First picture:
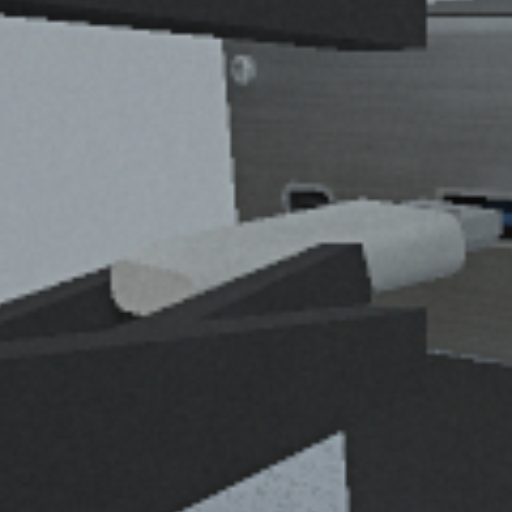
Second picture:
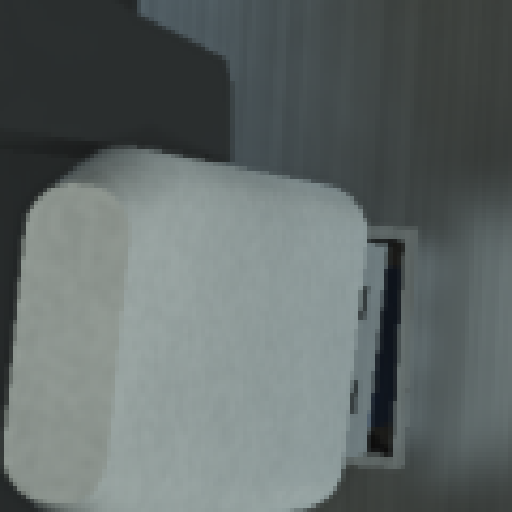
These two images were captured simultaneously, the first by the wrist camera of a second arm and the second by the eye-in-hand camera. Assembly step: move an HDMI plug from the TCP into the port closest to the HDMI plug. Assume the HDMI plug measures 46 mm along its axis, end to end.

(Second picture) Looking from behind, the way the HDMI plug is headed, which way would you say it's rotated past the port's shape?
Clockwise.
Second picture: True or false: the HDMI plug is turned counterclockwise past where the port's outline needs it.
False
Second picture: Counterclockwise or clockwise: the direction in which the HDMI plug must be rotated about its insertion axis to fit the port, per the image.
counterclockwise
